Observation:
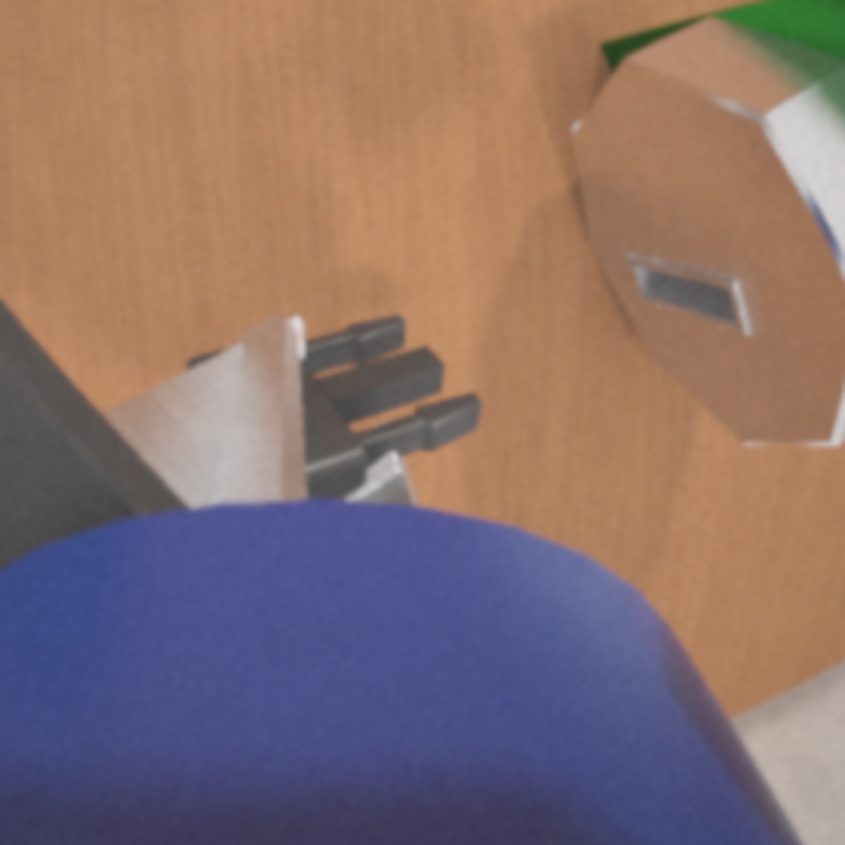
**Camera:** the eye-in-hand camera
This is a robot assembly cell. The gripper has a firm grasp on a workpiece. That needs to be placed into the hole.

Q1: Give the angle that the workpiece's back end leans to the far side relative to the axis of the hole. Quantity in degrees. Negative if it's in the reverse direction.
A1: -18.8
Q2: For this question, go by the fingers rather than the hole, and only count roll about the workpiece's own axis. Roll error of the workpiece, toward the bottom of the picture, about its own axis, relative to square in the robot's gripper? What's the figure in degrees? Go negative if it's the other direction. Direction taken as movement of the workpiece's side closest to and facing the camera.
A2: +31.2
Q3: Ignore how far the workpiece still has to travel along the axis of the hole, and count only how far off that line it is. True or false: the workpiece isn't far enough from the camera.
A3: True
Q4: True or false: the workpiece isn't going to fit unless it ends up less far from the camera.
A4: False
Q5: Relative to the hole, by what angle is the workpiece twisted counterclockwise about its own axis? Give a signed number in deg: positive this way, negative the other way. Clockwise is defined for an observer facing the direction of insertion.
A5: -25.3
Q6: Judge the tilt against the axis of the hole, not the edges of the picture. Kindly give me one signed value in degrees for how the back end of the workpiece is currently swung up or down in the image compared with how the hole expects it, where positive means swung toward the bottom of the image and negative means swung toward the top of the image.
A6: -9.1°
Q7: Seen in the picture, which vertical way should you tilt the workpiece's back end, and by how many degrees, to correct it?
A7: Down, 9.1°
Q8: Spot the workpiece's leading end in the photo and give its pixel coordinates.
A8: [435, 368]
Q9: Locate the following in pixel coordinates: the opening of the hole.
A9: [681, 292]
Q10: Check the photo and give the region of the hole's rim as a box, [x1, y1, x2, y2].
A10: [632, 264, 738, 325]
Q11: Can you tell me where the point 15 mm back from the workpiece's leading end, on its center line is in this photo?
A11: [372, 389]
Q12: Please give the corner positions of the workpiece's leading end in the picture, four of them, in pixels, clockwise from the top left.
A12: [398, 312], [482, 401], [477, 430], [396, 340]
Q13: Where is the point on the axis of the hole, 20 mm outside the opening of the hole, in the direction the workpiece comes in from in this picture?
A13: [618, 334]
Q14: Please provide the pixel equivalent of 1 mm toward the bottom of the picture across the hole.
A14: 4.3
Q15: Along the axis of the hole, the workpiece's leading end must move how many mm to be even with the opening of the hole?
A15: 61.1 mm
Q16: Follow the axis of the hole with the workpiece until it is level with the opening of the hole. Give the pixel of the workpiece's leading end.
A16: [658, 235]
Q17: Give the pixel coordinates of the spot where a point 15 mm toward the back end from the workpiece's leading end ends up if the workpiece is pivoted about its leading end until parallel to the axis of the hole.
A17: [372, 403]
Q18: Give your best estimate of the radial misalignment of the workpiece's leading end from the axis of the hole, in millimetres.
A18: 14.6
